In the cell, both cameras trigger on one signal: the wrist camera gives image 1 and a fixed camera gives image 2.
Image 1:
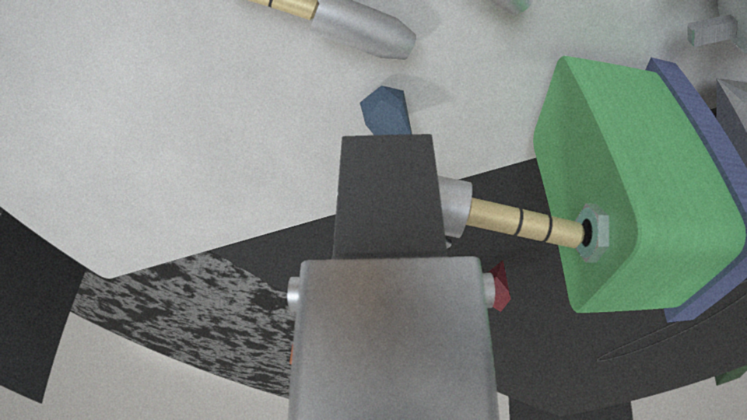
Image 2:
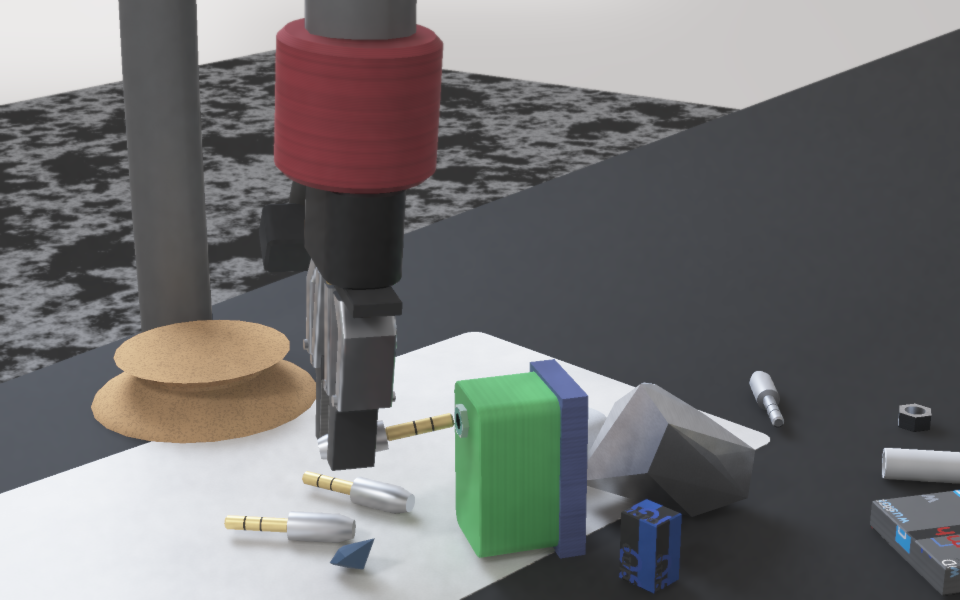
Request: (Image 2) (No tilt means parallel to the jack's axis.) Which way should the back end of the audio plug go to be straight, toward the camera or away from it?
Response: Toward the camera, by 8°.

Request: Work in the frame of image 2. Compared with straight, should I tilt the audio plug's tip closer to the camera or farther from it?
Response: Farther from the camera.

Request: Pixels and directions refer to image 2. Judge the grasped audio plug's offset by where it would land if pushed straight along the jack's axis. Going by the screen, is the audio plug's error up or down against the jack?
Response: The error is up on the screen.

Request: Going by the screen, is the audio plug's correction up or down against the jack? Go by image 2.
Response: The correction is down on the screen.

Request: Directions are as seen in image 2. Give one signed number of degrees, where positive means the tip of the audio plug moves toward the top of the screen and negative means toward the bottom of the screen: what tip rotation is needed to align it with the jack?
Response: -5
